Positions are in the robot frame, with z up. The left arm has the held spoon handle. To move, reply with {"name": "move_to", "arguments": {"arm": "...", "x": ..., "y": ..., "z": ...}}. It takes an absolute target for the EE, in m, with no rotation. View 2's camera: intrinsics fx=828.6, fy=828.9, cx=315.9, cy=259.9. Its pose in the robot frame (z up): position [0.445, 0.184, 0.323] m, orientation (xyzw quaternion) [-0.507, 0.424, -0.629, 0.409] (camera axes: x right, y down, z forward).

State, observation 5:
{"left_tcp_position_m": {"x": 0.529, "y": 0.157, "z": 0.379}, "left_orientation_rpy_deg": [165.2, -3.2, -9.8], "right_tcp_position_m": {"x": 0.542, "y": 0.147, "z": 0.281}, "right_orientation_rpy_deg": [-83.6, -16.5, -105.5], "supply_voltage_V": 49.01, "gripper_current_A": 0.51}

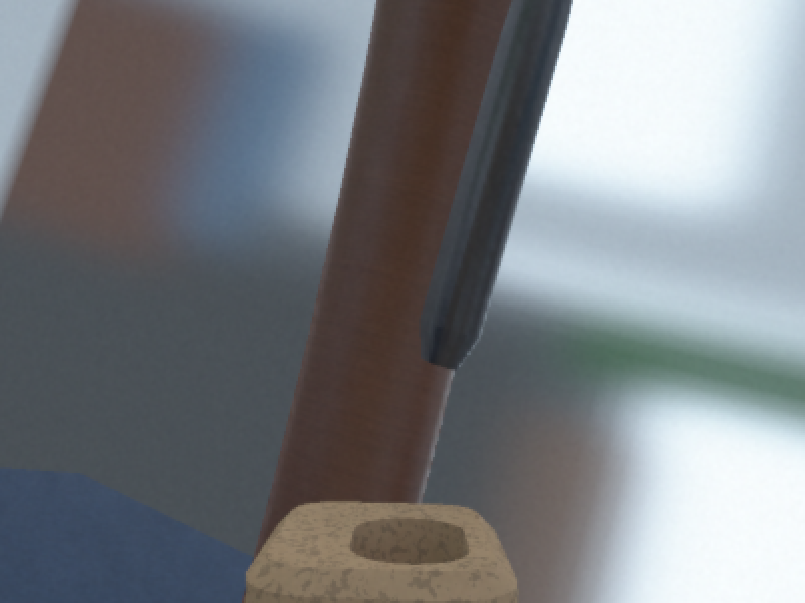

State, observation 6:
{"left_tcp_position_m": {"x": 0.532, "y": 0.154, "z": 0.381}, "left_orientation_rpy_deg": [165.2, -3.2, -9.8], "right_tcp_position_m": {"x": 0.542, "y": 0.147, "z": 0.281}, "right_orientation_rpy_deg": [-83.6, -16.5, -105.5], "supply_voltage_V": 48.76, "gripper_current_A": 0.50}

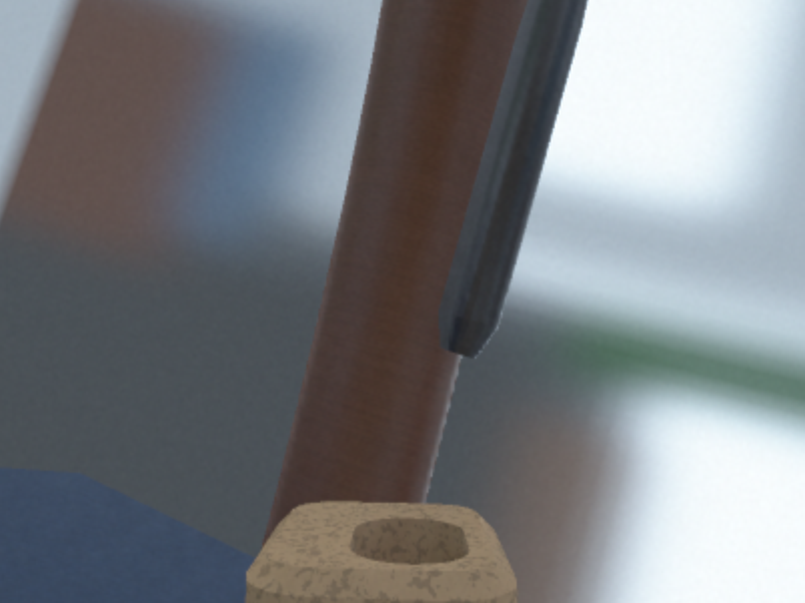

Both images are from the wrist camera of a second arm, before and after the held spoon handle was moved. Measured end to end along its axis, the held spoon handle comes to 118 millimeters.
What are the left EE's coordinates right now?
{"x": 0.532, "y": 0.154, "z": 0.381}

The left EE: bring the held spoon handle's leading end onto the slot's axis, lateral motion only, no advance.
{"name": "move_to", "arguments": {"arm": "left", "x": 0.531, "y": 0.160, "z": 0.379}}

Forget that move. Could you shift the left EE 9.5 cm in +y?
{"name": "move_to", "arguments": {"arm": "left", "x": 0.532, "y": 0.249, "z": 0.381}}

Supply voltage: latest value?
48.76 V
